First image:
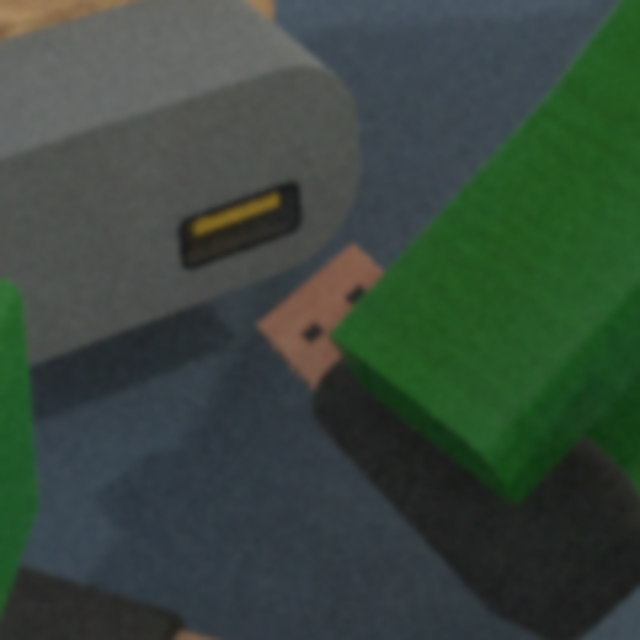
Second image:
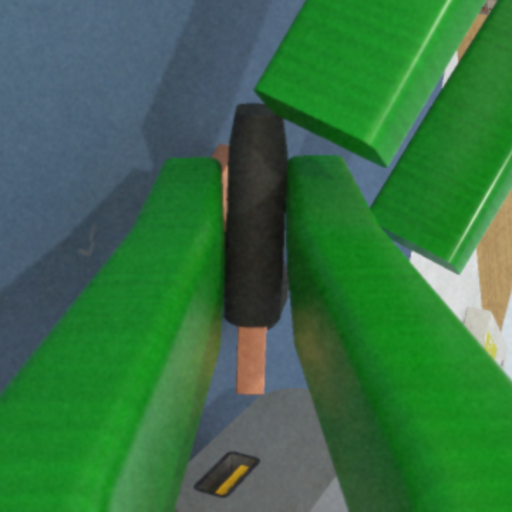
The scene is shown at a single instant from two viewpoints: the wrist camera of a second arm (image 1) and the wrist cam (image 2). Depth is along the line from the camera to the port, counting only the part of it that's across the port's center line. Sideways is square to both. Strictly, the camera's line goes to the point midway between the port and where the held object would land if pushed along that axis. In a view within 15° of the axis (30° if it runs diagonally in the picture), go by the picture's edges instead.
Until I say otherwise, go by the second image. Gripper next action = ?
Roll the grasped plug 26.0° clockwise, as seen from its tail end. Move the grasped plug 3.2 mm left. Then push it straight in.
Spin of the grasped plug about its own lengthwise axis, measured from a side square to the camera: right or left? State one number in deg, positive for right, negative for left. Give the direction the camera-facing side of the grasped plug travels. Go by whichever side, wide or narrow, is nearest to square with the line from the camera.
1.0
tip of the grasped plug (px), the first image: (313, 296)
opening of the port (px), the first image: (241, 225)
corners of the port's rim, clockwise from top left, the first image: (184, 224), (293, 186), (295, 226), (188, 265)
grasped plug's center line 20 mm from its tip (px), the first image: (429, 412)
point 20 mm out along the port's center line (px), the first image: (343, 327)
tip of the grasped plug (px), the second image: (249, 378)
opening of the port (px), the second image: (227, 473)
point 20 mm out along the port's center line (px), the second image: (231, 364)
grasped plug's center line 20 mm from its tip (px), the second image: (253, 264)
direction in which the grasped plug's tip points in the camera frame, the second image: [-0.04, 0.97, 0.22]
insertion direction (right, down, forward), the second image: [-0.04, 0.97, 0.22]
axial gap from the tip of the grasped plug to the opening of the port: 17.3 mm
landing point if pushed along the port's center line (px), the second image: (246, 473)
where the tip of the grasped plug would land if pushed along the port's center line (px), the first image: (225, 208)
